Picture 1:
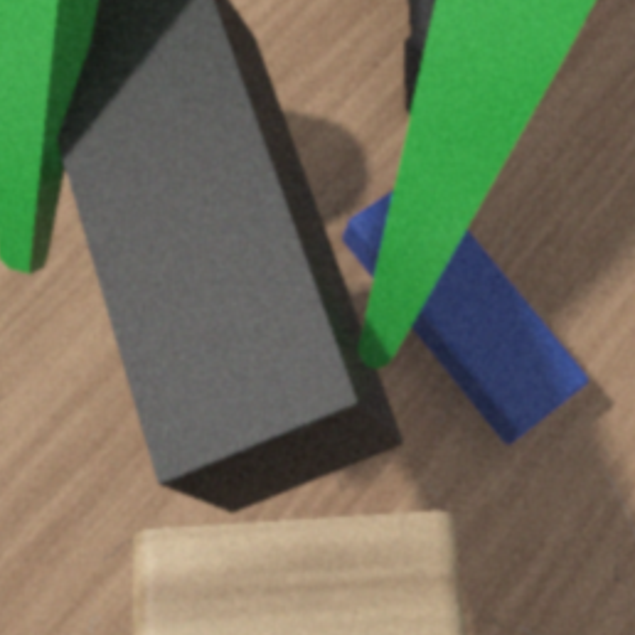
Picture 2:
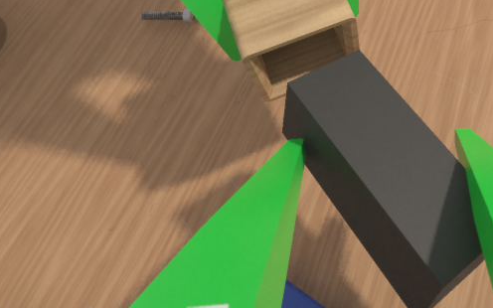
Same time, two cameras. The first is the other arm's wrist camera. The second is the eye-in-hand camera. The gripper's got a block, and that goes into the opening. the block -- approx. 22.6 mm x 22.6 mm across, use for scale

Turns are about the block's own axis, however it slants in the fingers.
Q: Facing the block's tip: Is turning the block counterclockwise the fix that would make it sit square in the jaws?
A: no
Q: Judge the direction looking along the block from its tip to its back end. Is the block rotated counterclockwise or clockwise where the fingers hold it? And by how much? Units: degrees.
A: counterclockwise, 15°
